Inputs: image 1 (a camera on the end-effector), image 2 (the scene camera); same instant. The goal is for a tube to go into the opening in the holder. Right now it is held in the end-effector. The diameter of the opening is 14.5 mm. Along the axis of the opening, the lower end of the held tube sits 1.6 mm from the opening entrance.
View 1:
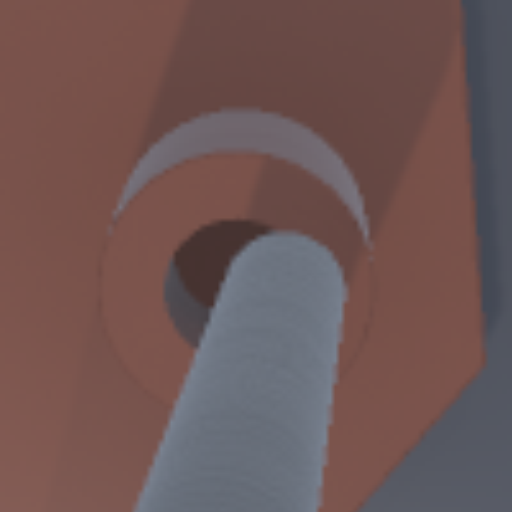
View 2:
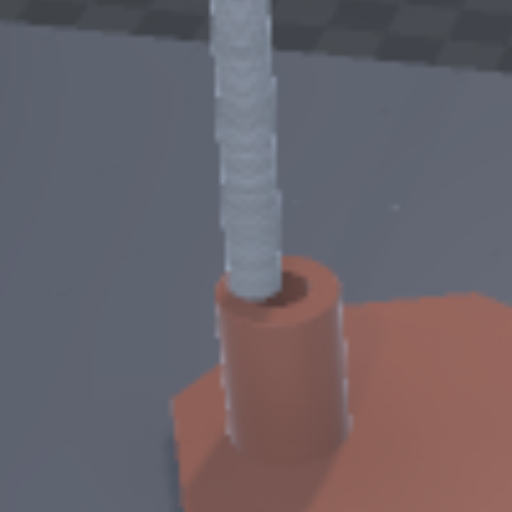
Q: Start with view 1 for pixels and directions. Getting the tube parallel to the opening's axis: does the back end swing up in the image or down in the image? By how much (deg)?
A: 1° down

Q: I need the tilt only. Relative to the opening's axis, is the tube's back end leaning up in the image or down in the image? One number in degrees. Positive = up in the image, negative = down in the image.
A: +1

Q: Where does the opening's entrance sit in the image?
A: (236, 290)

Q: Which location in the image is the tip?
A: (284, 292)

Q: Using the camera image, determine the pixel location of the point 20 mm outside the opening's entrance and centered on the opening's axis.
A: (232, 325)

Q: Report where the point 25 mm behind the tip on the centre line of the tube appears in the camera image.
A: (274, 332)

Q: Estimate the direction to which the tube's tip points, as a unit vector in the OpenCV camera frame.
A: [0.06, -0.22, 0.97]

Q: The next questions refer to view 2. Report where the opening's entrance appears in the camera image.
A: (277, 289)

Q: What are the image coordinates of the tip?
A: (254, 284)

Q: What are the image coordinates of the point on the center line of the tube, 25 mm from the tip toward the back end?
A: (249, 186)

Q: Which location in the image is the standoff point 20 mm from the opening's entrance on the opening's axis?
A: (270, 210)

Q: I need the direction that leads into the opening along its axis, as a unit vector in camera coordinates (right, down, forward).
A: [0.01, 0.71, 0.71]

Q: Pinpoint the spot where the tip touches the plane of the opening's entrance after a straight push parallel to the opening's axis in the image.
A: (255, 290)

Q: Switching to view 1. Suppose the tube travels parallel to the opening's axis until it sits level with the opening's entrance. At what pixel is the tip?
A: (284, 289)

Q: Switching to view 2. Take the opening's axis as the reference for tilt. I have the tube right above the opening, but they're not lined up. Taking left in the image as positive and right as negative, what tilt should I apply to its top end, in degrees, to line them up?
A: 2°
